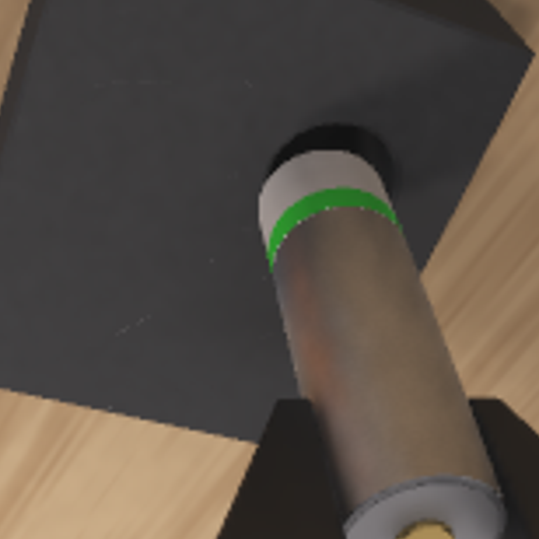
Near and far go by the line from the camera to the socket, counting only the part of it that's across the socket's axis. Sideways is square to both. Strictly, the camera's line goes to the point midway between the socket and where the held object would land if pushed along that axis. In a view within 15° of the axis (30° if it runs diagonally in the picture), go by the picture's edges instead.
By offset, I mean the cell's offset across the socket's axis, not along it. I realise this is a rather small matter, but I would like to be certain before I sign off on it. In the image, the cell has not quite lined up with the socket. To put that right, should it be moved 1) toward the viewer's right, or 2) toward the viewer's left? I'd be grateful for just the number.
1
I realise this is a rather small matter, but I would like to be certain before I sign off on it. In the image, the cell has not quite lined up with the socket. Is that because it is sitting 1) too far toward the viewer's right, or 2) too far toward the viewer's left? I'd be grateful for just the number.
2
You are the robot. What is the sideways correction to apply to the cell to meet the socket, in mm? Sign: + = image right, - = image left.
+3 mm
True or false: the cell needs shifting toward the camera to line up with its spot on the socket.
False
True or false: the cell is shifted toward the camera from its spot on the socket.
True
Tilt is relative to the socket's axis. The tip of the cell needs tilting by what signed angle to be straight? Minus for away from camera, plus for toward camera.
-2.6°
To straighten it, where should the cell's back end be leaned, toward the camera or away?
It should be leaned toward the camera.
